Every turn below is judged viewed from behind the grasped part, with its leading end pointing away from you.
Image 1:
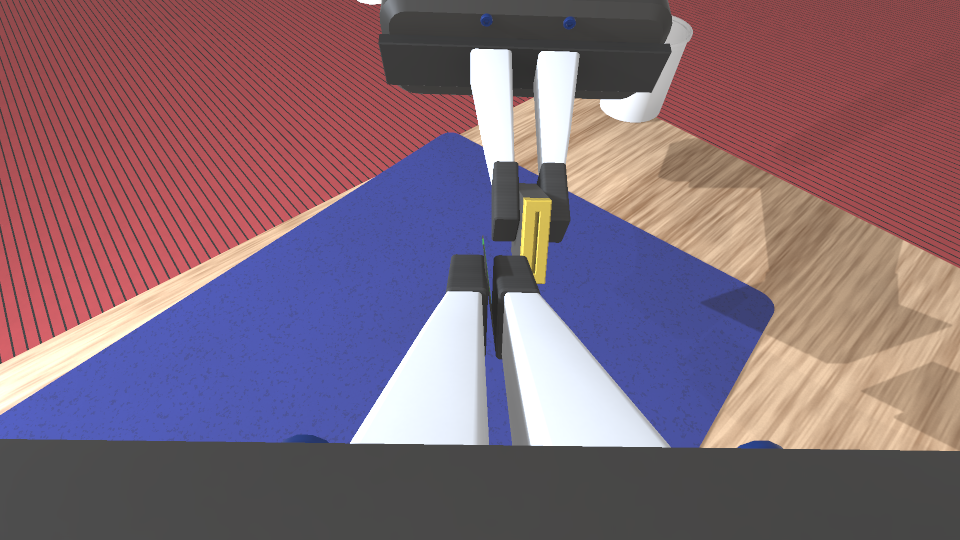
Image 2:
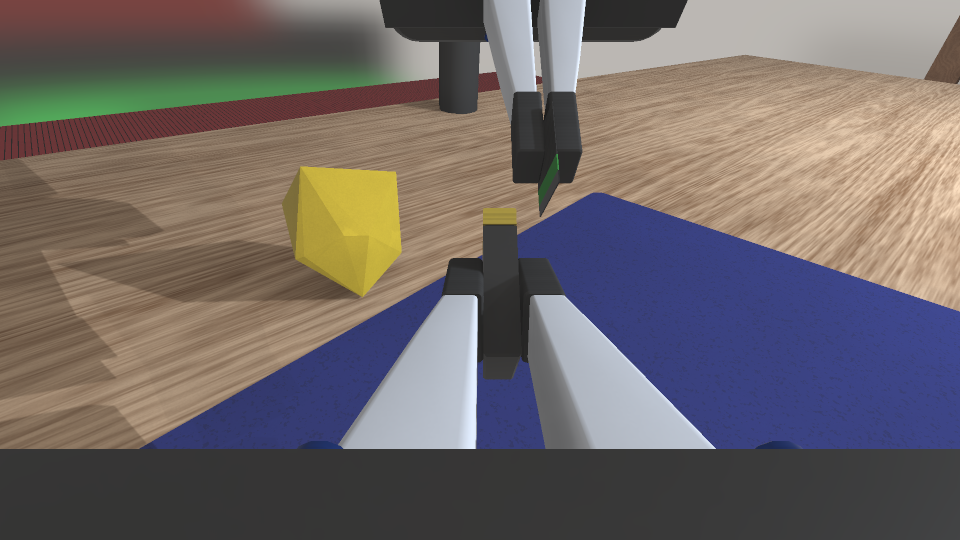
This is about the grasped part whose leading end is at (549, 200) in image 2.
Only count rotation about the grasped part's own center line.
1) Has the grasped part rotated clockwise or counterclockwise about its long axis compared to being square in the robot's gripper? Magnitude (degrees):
counterclockwise, 8.7°

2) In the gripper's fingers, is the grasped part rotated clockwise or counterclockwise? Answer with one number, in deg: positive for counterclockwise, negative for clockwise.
+8.7
